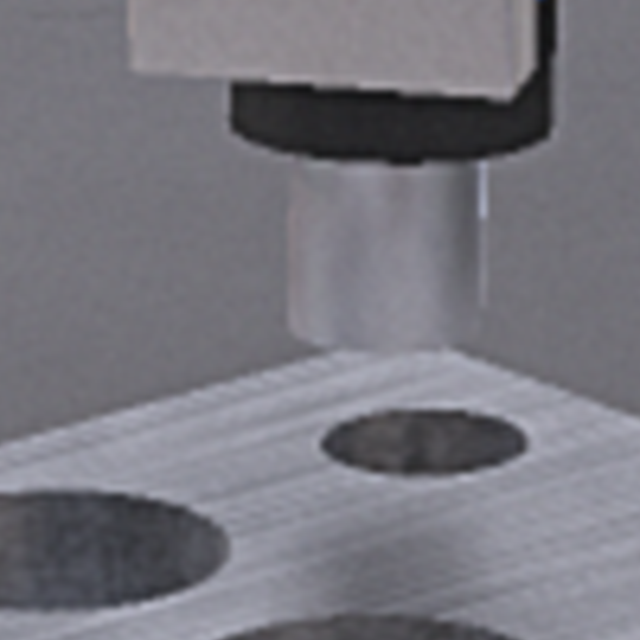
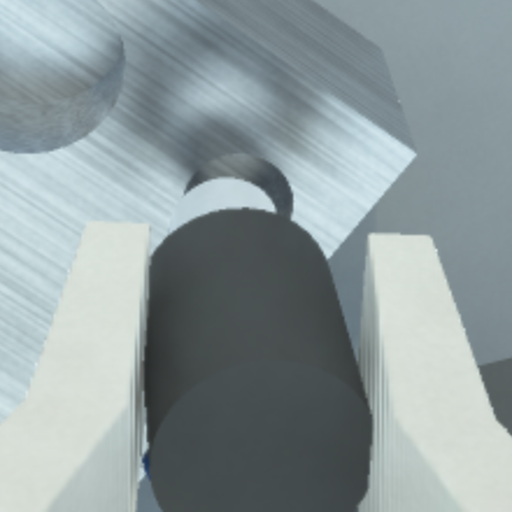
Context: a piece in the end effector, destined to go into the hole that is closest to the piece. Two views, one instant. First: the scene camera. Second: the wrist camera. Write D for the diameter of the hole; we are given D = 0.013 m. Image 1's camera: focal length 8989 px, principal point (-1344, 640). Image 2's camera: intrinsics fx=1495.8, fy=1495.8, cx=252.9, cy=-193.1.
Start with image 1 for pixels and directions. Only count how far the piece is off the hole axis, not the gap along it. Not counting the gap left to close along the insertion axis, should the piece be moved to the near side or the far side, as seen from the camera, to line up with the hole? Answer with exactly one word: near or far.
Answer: far

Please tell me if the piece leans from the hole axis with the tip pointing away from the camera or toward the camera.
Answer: Toward

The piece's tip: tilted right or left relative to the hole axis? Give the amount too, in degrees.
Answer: Left, 2°

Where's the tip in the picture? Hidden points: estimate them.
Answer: (383, 329)

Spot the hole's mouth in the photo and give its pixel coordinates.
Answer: (424, 442)

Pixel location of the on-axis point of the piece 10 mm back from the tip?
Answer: (388, 175)

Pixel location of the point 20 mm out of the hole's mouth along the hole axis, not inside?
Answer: (423, 140)

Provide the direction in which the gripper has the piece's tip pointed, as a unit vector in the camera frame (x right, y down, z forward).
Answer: [0.03, 0.95, 0.30]

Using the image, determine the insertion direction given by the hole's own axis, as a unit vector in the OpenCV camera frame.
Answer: [0.07, 0.94, 0.35]

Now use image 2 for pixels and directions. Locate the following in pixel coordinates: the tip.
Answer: (223, 224)

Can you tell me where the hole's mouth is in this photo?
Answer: (237, 204)

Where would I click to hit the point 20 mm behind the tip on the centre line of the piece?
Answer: (242, 334)

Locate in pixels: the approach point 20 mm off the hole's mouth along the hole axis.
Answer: (246, 303)

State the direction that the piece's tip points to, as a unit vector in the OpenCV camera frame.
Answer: [-0.11, -0.27, 0.96]

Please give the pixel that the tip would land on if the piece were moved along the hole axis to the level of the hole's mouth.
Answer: (221, 188)

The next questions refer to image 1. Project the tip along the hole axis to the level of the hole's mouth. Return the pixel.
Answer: (384, 450)
